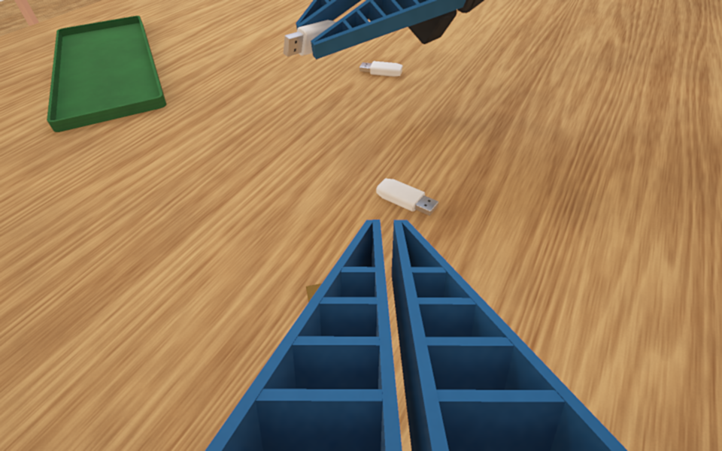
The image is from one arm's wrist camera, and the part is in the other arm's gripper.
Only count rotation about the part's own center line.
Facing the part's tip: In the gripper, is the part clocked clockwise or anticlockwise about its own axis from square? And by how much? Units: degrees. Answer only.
Anticlockwise, 17°

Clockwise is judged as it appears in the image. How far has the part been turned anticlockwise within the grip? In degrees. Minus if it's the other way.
+17

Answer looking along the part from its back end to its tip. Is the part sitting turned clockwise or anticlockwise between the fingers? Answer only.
Clockwise

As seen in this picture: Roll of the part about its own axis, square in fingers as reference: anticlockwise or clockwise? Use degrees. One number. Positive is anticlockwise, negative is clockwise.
+17
